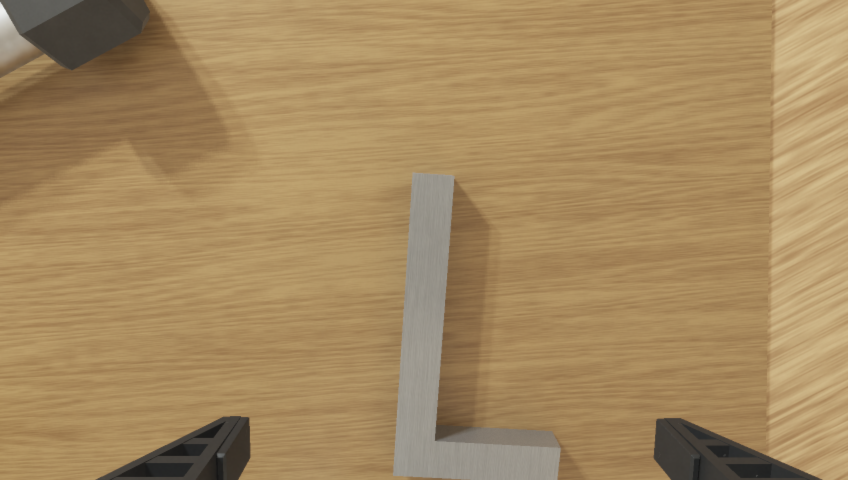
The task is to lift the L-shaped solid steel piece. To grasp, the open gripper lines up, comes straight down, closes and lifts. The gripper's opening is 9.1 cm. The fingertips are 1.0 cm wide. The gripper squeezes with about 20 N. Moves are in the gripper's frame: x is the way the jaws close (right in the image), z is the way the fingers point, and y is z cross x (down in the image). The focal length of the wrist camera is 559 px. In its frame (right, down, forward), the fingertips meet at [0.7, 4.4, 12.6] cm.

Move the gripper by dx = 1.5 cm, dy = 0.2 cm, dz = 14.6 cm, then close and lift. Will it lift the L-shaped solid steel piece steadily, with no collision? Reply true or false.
false

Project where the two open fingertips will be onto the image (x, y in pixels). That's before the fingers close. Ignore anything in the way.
[368, 295] and [555, 296]

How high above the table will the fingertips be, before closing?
0.9 cm

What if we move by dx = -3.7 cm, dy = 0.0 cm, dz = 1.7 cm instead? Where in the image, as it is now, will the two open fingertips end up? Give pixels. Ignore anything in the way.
[122, 404] and [483, 405]

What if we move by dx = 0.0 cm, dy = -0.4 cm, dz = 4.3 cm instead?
[291, 354] and [594, 356]

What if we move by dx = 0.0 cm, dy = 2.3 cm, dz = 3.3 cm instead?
[285, 458] and [600, 459]

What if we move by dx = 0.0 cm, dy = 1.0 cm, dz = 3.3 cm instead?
[284, 413] and [602, 414]

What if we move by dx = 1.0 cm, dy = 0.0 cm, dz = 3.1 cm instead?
[319, 382] and [642, 384]

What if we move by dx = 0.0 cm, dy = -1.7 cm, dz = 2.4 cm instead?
[274, 331] and [620, 333]

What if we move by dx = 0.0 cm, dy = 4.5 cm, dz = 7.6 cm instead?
[313, 452] and [558, 452]
